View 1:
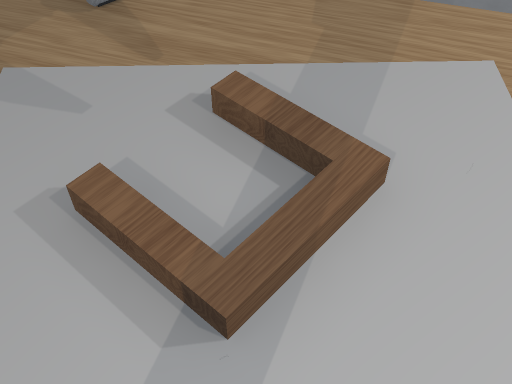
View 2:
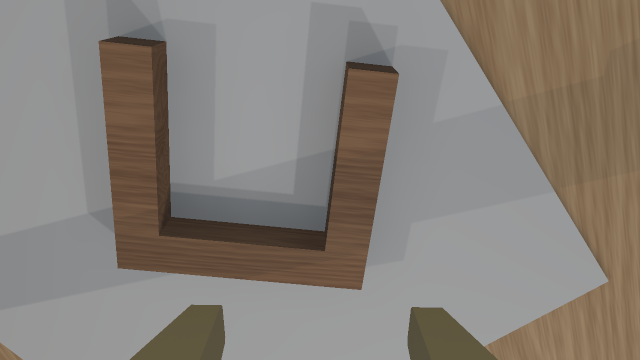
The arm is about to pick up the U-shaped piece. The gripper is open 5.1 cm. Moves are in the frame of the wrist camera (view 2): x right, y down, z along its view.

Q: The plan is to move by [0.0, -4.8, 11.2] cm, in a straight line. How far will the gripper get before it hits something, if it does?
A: About 10.7 cm

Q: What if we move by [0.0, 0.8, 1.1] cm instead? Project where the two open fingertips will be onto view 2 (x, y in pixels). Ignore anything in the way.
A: [231, 335] and [401, 337]

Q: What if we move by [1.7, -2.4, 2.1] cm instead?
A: [290, 227] and [448, 229]

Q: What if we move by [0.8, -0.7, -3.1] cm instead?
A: [228, 337] and [475, 340]

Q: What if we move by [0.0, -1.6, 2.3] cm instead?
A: [238, 250] and [395, 252]
